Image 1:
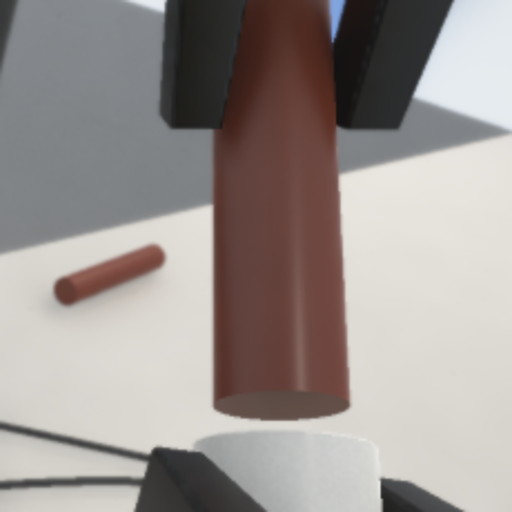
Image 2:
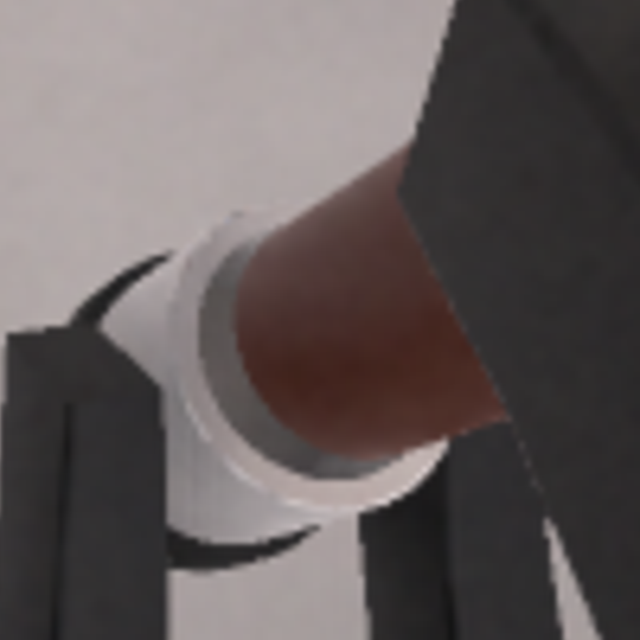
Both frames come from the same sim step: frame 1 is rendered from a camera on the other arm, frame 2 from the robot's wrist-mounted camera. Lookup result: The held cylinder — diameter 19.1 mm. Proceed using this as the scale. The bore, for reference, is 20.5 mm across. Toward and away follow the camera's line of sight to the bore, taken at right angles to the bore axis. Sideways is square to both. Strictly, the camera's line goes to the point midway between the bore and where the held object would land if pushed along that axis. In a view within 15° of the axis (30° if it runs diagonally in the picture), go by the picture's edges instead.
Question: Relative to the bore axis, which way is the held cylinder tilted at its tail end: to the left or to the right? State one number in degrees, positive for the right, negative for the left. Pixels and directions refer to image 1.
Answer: 0

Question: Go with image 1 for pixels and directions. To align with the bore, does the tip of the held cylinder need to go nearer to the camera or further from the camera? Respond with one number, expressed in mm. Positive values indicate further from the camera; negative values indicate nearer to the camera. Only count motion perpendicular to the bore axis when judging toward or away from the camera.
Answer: 0.0
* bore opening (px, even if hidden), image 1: (279, 446)
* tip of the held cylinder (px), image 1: (278, 406)
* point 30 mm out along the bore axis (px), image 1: (275, 269)
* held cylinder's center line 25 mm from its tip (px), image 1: (275, 261)
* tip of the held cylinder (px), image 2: (349, 333)
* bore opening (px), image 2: (317, 349)
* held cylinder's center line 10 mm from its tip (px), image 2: (404, 306)
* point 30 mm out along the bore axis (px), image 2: (491, 263)
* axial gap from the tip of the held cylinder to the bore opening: 6.4 mm
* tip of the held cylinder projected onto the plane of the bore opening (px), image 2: (317, 349)
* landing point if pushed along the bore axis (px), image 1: (279, 446)
